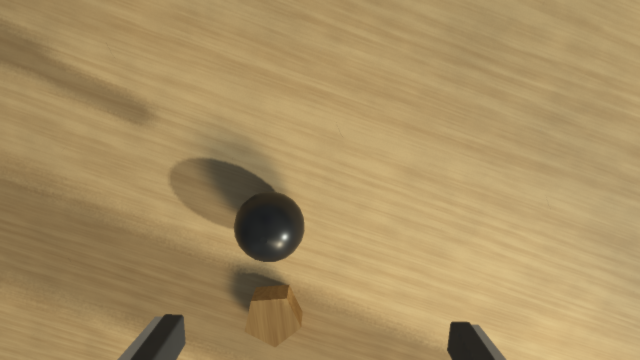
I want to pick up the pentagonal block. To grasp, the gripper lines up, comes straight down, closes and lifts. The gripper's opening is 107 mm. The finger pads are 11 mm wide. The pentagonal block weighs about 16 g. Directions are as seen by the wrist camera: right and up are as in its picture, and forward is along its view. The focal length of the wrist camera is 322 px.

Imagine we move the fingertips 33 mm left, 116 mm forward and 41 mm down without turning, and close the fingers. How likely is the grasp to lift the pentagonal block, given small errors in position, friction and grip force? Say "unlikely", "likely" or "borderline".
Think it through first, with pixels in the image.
Open fingertips: (205, 313) and (345, 316)
Their height above the table: 22 mm
Way in: clear.
Between the pads: nothing. They close 2 mm short of it.
Answer: unlikely
